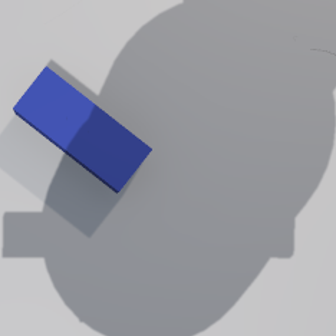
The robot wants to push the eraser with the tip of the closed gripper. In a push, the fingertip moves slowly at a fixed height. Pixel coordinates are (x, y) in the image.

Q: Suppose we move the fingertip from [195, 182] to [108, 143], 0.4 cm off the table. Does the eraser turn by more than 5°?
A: No.
